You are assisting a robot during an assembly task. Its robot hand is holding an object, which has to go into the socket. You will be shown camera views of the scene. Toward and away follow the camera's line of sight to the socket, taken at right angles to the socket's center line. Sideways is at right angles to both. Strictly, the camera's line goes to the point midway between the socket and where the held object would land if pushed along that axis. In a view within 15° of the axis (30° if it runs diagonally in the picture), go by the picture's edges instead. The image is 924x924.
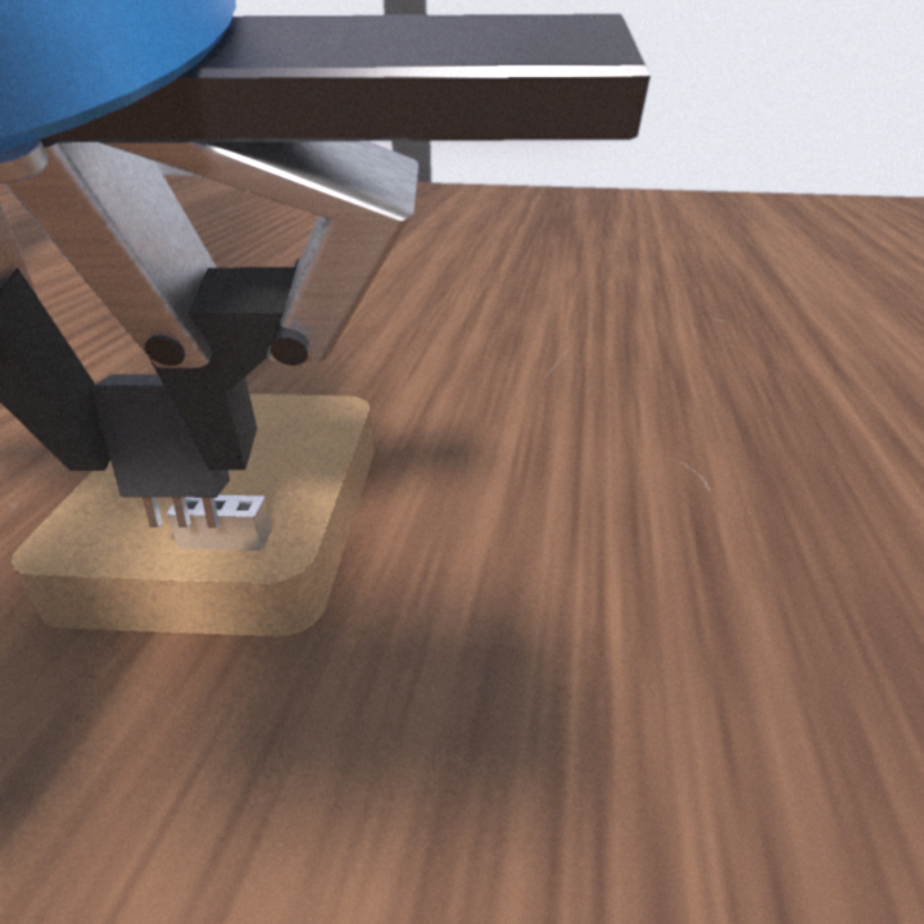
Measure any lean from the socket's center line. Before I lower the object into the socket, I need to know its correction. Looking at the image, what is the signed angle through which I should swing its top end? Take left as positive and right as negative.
4°
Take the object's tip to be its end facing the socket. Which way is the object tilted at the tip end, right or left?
Left
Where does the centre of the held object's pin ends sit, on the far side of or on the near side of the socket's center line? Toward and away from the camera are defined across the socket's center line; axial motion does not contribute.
Near side
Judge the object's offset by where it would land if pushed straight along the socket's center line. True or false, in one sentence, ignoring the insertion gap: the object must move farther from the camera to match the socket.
True, it must move farther from the camera.
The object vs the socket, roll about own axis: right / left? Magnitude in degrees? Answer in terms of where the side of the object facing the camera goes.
3 deg right
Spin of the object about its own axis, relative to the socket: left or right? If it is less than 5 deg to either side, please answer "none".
none
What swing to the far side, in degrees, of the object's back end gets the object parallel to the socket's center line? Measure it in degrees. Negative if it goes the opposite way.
-7
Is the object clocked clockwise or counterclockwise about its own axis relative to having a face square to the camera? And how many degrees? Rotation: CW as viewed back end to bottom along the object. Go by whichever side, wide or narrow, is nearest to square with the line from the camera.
28 deg clockwise
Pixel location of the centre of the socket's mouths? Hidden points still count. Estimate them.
(216, 505)
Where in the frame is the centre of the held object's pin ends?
(184, 525)
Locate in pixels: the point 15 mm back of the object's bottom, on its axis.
(167, 447)
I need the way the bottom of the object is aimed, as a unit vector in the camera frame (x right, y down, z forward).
[-0.01, 0.90, 0.43]
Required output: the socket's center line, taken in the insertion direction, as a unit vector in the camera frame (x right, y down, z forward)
[0.00, 0.83, 0.55]
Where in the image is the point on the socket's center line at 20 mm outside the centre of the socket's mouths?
(189, 410)
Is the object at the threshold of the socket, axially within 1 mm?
Yes
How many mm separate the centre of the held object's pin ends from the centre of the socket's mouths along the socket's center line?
0.3 mm
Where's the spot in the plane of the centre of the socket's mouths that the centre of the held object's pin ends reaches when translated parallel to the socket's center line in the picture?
(185, 526)
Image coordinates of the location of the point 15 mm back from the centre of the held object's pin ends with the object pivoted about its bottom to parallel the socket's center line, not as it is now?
(161, 454)
